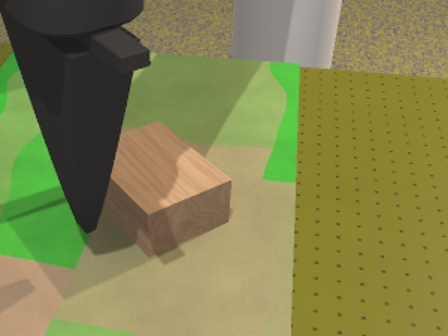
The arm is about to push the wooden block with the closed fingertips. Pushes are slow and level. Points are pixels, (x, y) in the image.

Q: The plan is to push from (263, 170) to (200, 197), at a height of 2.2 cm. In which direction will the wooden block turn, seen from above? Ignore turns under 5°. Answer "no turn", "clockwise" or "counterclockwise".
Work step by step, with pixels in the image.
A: In the image, it goes mostly left.
The center of mass is at (154, 184). Projected to the push's height, it's at (153, 170).
The push's line passes below the center of mass.
Pushing left, below the center of mass, turns it clockwise.
Answer: clockwise
